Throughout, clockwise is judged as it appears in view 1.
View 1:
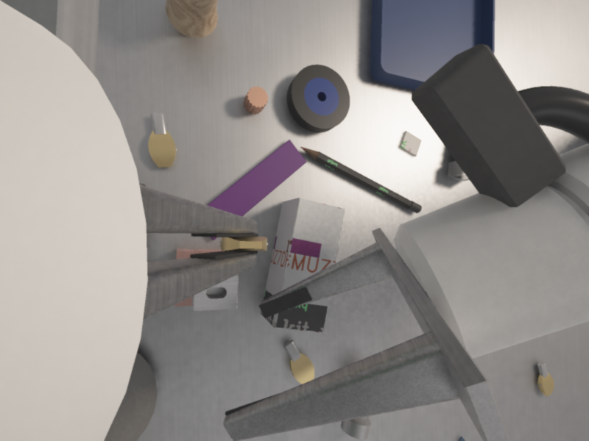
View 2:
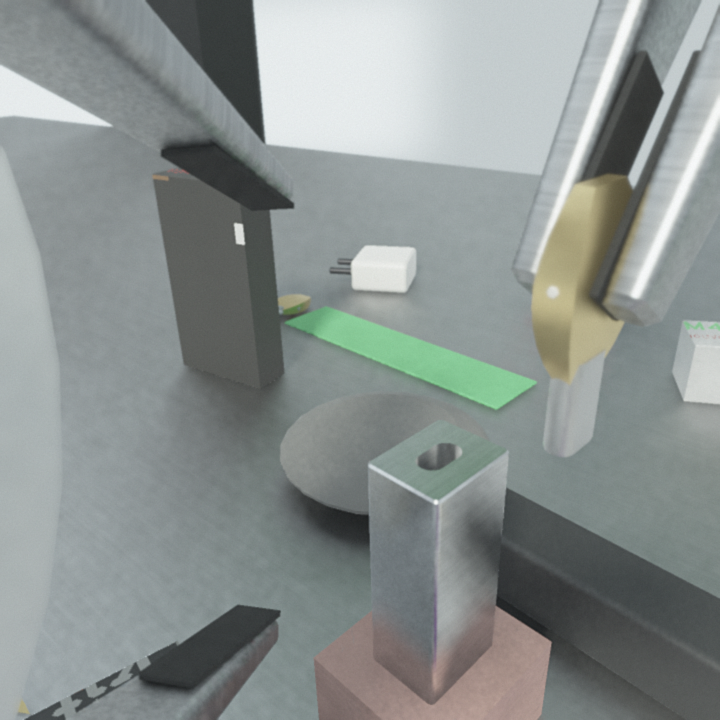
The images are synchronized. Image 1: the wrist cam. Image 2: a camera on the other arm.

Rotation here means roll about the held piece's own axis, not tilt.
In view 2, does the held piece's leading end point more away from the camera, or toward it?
Away
